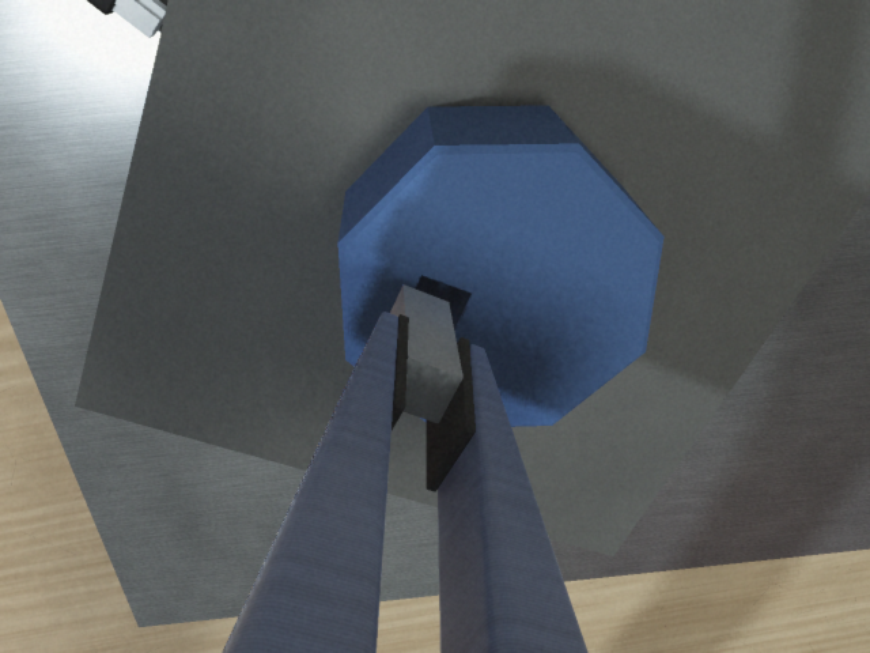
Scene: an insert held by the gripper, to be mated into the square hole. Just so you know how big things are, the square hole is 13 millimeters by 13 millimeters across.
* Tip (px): x=416, y=314
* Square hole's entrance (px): x=436, y=307
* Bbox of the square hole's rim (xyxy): [401, 276, 471, 338]
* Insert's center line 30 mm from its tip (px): x=422, y=379
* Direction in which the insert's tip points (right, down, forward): [-0.06, -0.45, 0.89]
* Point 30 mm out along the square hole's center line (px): x=444, y=375
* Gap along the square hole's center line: 3.4 mm
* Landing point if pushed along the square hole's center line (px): x=415, y=307
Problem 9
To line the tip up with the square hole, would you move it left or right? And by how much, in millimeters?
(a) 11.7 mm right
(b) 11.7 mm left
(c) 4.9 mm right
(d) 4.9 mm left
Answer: c
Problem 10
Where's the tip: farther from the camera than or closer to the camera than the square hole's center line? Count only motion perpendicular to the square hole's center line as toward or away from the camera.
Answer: Closer
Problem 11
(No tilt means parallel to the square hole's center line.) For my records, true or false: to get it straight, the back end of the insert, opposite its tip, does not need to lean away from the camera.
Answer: False
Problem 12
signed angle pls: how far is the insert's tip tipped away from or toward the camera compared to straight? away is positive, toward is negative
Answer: +2°
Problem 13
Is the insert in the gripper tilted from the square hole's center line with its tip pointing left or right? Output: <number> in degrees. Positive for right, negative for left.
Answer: -1
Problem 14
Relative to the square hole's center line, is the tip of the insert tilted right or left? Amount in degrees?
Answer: Left, 1°
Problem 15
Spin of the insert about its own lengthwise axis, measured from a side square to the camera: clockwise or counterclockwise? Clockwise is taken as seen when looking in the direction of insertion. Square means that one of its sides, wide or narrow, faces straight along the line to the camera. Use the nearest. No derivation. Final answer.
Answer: Clockwise
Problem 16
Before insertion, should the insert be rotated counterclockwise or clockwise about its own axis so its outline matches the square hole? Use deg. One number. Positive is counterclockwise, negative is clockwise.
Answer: 2
